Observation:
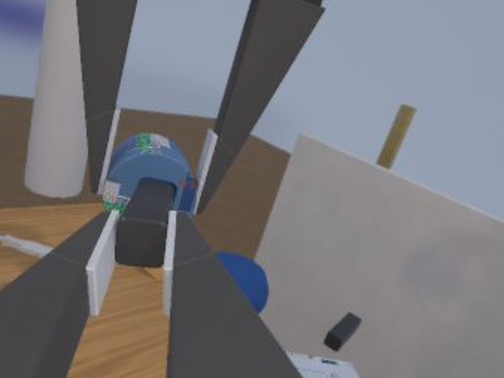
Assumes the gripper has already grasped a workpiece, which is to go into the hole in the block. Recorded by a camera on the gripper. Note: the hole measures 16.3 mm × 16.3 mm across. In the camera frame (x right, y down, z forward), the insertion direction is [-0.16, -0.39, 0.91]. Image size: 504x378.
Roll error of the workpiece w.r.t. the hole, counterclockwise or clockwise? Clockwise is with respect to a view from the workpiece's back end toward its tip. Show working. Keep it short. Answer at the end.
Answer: Across its tip, its midline runs from x=137, y=198 to x=171, y=202
Matched to the hole, that would run from x=138, y=195 to x=170, y=204
So it's rolled about 8° counterclockwise
So: Counterclockwise

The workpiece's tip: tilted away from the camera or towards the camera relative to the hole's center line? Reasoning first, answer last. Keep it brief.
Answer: Tip at x=154, y=200
50 mm back along its center line: x=141, y=242
If it were straight, that would be at x=161, y=263
The difference has a component of 21.9 px towards the camera
At about 3.07 px/mm, that's 21.9 / 3.07 = 7.1 mm
Its back end leans asin(7.1 / 50) = 8° that way, so its tip points away from the camera
So: Away

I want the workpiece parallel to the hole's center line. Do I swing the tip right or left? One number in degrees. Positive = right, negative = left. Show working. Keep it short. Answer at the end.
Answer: Tip at x=154, y=200
50 mm back along its center line: x=141, y=242
If it were straight, that would be at x=161, y=263
The difference has a component of 17.3 px left
At about 3.52 px/mm, that's 17.3 / 3.52 = 4.9 mm
Its back end leans asin(4.9 / 50) = 6° that way, so its tip points right
So: -6

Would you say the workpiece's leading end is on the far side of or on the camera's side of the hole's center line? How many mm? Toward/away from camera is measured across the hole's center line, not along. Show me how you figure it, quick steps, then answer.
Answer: Tip at x=154, y=200, hole at x=155, y=198
Gap along the axis ≈ 10.2 mm
Pushed straight in, it lands at x=153, y=190
Its miss has a component of 7.8 px towards the camera
Scale that way ≈ 2.24 px/mm
Offset = 7.8 / 2.24 = 3.5 mm
So: 3.5 mm to the camera's side

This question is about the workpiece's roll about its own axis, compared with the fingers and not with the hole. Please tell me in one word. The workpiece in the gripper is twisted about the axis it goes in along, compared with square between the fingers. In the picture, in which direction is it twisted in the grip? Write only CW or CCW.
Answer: CW

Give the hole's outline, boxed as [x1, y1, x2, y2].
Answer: [131, 176, 178, 219]

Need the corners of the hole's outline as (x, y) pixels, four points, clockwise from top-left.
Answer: x=140, y=176, x=178, y=184, x=169, y=219, x=131, y=212

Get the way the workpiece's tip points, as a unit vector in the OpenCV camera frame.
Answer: [-0.06, -0.26, 0.96]
